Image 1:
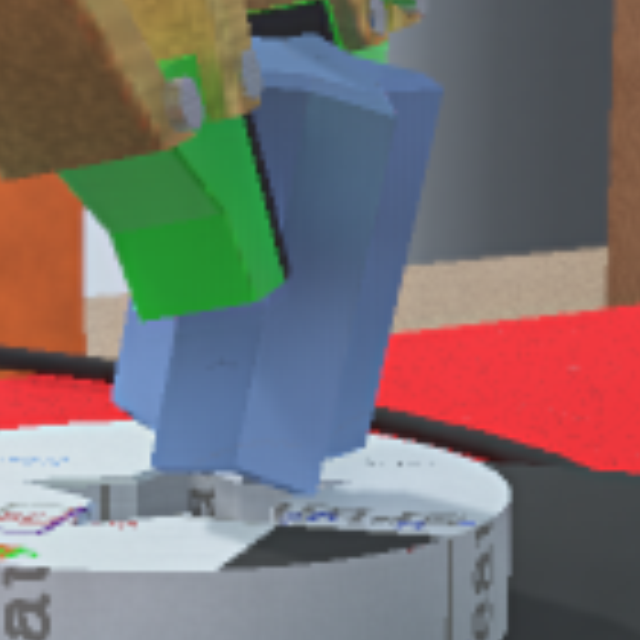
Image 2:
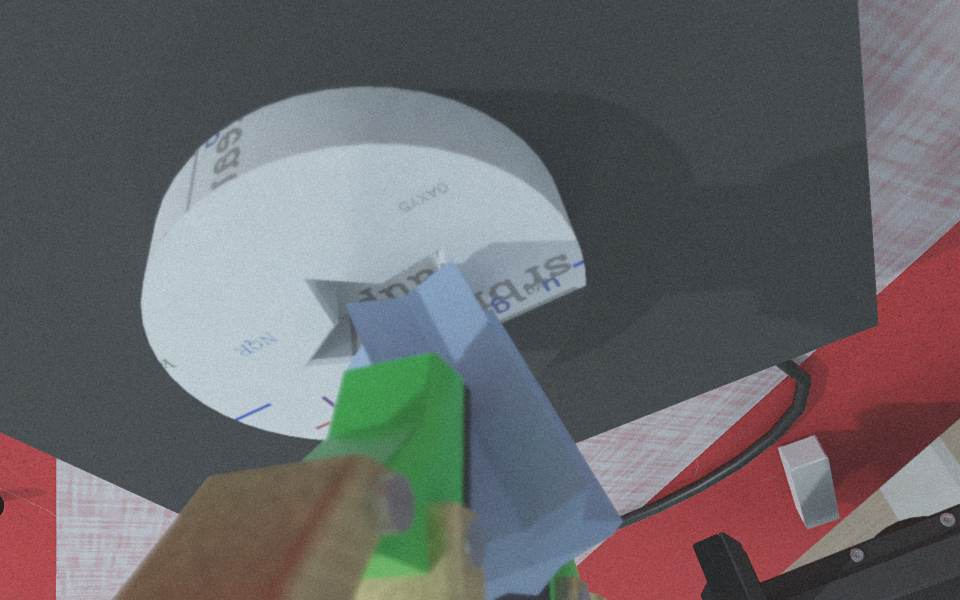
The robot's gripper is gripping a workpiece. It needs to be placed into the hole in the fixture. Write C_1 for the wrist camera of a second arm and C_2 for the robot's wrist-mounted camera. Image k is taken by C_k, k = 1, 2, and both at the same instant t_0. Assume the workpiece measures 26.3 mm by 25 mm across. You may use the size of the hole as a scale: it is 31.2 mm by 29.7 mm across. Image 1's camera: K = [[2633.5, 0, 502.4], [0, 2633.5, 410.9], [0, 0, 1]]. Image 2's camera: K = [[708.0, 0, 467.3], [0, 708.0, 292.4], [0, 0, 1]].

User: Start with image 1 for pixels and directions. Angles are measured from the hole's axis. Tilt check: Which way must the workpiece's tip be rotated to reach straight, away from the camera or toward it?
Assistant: The tip must be rotated 10° toward the camera.

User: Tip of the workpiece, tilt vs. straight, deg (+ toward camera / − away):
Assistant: -10°

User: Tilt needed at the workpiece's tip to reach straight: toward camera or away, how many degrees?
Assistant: Toward, 10°

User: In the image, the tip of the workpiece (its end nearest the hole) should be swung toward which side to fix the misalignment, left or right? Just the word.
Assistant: right

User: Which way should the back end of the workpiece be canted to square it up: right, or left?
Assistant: It should be canted left.

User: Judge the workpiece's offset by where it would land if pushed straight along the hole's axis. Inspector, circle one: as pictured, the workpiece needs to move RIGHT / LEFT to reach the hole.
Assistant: Left

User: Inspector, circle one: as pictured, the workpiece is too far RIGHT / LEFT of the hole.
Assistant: Right

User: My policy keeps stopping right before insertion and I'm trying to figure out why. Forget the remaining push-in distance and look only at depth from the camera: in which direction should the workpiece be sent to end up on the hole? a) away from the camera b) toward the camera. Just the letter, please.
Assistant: b

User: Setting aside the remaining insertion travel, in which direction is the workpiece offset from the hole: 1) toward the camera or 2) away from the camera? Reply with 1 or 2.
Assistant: 2
